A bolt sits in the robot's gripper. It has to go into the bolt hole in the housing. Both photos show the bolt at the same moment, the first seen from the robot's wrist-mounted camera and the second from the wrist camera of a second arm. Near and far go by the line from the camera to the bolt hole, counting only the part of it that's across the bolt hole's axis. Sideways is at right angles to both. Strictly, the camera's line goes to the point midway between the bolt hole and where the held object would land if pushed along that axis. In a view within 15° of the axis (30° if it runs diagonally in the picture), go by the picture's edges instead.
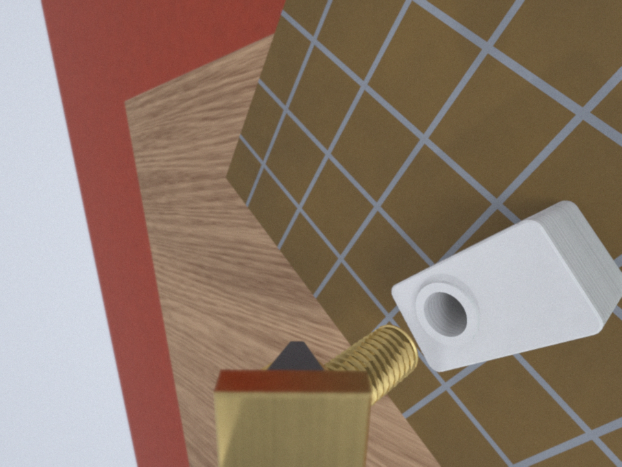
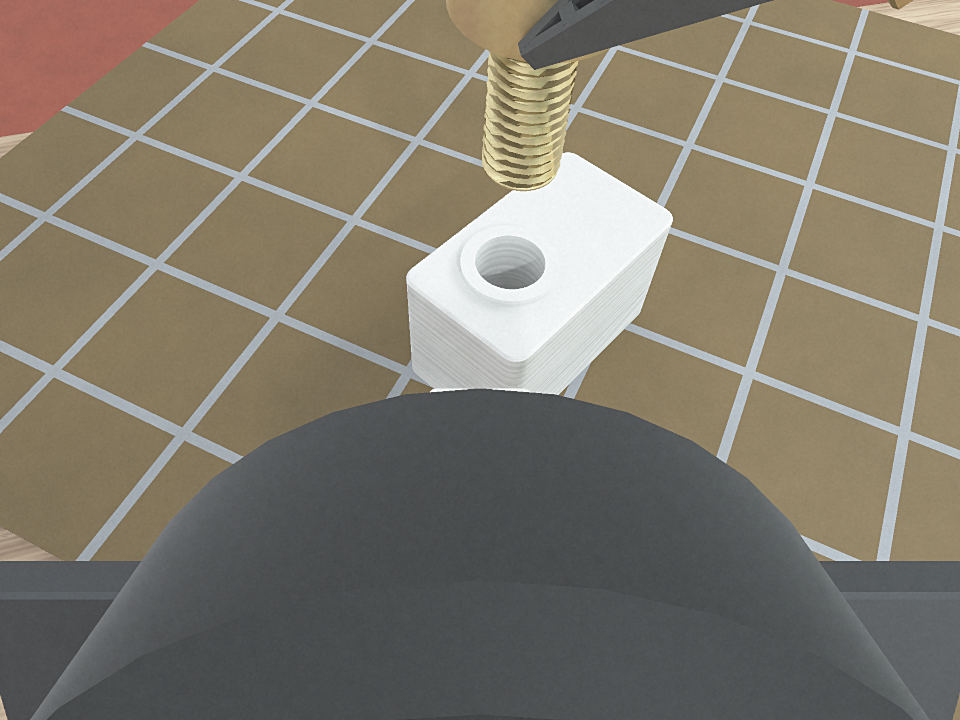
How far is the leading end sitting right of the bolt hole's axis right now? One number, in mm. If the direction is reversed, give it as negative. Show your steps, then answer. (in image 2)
Leading end at (520, 164), bolt hole at (510, 261)
Gap along the axis ≈ 36.8 mm
Pushed straight in, it lands at (509, 261)
Its miss has a component of 0.4 px left
Scale that way ≈ 3.41 px/mm
Offset = 0.4 / 3.41 = 0.1 mm
So: -0.1
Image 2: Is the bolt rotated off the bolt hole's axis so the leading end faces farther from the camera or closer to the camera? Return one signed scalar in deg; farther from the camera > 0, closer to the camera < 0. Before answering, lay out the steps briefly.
Leading end at (520, 164)
30 mm back along its center line: (532, 62)
If it were straight, that would be at (531, 58)
The difference has a component of 3.2 px closer to the camera
At about 2.77 px/mm, that's 3.2 / 2.77 = 1.2 mm
Its rear end leans asin(1.2 / 30) = 2° that way, so its leading end points farther from the camera
So: 2
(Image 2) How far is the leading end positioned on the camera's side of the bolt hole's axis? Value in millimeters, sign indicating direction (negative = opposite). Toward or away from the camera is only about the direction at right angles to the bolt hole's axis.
0.0
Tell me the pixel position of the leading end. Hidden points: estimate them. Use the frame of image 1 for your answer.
(397, 347)
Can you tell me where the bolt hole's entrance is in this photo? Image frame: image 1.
(444, 314)
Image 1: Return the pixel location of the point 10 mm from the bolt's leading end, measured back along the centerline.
(381, 359)
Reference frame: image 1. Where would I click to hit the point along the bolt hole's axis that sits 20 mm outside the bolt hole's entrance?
(420, 331)
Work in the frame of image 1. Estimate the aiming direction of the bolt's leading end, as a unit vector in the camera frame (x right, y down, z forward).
[0.71, -0.24, 0.66]
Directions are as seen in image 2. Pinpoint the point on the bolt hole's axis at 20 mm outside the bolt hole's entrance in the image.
(515, 212)
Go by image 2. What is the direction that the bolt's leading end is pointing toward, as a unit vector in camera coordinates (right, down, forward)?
[-0.04, 0.52, 0.85]
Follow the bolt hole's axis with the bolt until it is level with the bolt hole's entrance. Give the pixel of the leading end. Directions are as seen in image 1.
(444, 314)
